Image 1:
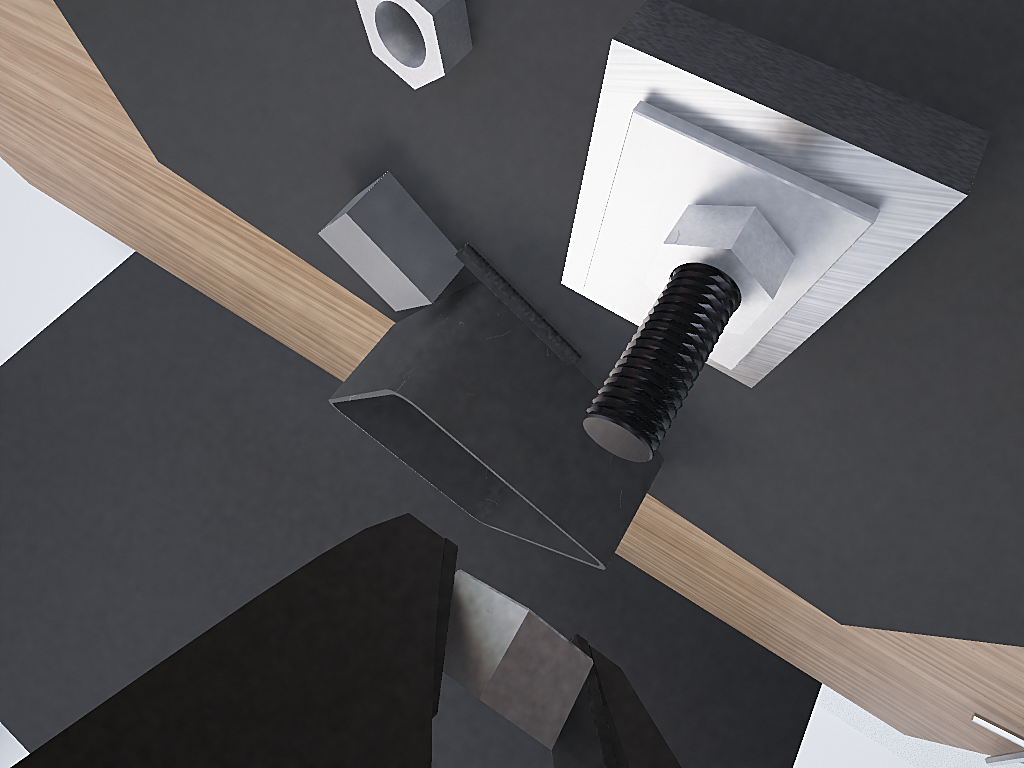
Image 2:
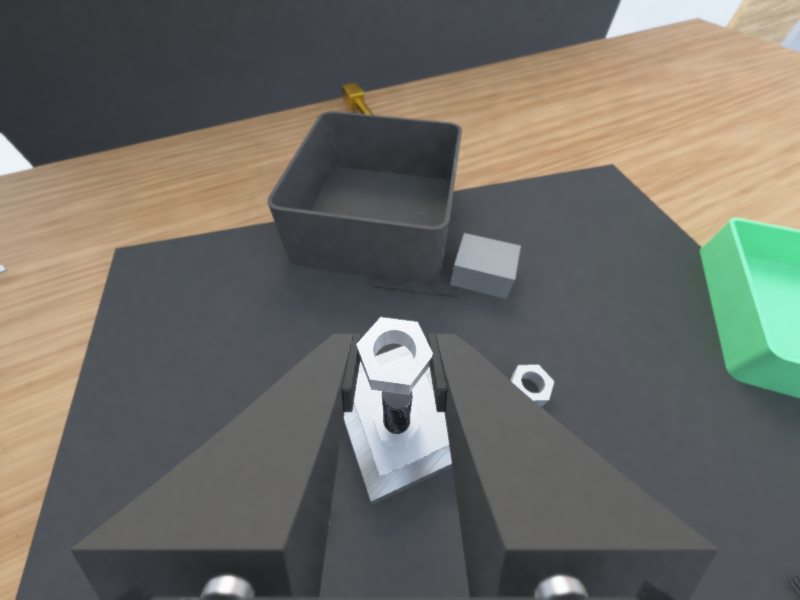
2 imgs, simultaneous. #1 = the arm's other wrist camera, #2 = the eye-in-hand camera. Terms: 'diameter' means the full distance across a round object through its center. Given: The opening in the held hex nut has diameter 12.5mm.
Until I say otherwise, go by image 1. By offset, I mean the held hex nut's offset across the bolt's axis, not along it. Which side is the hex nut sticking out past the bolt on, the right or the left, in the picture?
right

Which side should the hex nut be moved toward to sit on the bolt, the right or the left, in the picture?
left

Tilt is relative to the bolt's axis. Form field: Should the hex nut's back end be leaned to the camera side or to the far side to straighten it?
The back end should be leaned 4.8° to the far side.

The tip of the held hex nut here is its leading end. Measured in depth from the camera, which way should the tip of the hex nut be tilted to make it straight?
Toward the camera
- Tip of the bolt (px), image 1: [615, 440]
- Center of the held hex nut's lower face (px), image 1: [520, 616]
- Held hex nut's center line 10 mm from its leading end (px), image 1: [477, 692]
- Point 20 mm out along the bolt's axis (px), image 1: [544, 559]
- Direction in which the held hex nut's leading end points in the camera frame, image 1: [0.53, -0.73, 0.43]
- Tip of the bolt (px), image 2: [397, 394]
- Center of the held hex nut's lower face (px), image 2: [394, 362]
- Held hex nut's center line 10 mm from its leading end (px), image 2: [394, 349]
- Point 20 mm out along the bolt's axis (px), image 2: [397, 372]
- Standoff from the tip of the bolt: 28 mm
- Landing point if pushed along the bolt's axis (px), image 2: [394, 394]
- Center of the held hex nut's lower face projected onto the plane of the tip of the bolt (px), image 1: [621, 445]
